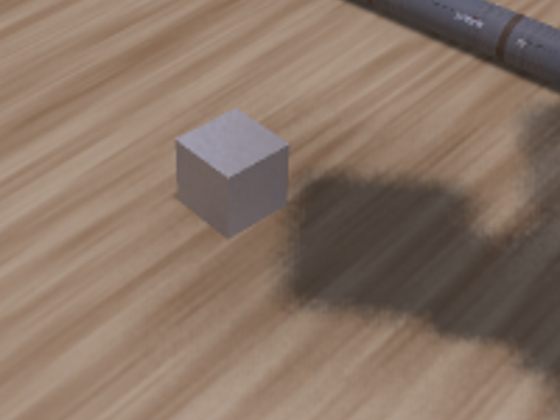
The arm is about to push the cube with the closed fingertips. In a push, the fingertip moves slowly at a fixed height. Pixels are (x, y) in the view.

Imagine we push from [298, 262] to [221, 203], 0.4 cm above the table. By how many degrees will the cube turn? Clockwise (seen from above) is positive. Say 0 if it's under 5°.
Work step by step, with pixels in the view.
In the view, it goes mostly left.
The center of mass is at [231, 172]. Projected to the push's height, it's at [231, 190].
The push's line passes below the center of mass.
Pushing left, below the center of mass, turns it clockwise.
Answer: 49
